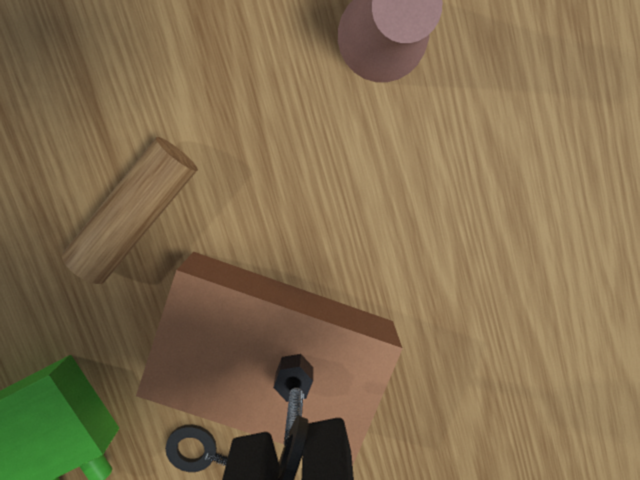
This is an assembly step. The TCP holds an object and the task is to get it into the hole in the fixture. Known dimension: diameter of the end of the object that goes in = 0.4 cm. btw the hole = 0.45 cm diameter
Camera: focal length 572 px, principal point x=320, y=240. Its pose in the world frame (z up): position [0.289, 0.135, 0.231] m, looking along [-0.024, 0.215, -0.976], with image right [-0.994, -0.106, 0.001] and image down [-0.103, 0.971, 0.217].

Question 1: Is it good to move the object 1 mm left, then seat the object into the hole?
No. Swing the object's tail end 3 degrees away from the camera, pivoting on its leading end. Then make that move, and guide it straight in.
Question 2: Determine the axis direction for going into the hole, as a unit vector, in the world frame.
[0.00, 0.00, -1.00]
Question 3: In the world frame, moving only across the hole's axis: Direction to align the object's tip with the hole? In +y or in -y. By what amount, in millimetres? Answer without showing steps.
0 mm
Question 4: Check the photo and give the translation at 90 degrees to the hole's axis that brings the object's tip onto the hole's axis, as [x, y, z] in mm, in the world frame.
[1.2, 0.4, 0.0]
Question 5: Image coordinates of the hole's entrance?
x=293, y=384
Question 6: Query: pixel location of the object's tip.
x=296, y=394
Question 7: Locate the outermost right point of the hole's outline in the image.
x=300, y=385
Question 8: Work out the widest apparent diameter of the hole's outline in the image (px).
15 px
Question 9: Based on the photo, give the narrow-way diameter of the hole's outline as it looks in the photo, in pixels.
14 px
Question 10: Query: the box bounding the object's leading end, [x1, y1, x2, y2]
[289, 387, 303, 400]
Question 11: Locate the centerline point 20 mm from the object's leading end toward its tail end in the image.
x=293, y=429
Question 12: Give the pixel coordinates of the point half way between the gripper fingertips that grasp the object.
x=291, y=446
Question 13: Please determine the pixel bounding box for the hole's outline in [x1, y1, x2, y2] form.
[285, 377, 300, 391]
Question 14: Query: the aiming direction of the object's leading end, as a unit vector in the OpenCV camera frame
[0.00, -0.16, 0.99]
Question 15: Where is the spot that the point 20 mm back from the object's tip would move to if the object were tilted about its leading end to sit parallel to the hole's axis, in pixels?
x=293, y=433
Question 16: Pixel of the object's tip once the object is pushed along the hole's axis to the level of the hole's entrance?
x=297, y=383
